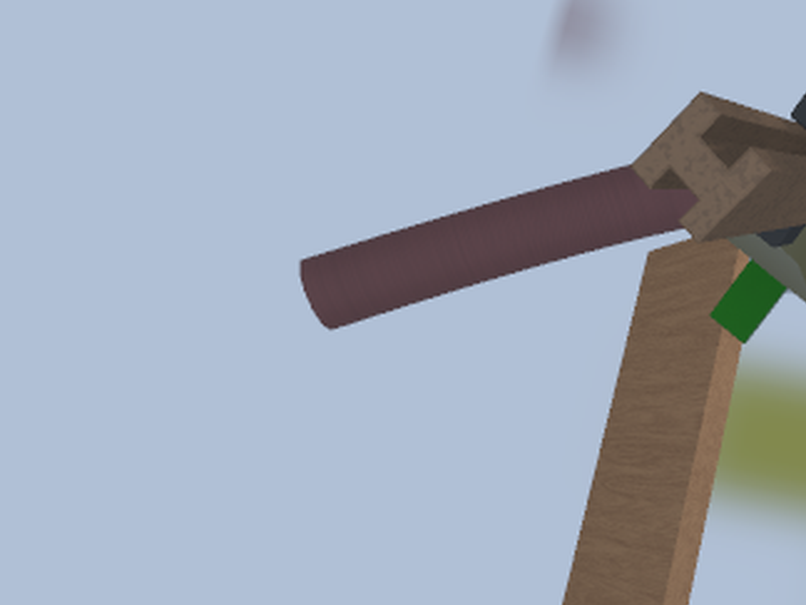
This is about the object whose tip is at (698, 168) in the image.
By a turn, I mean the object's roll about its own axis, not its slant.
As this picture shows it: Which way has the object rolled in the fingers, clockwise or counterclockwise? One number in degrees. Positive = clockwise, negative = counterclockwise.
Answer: 10
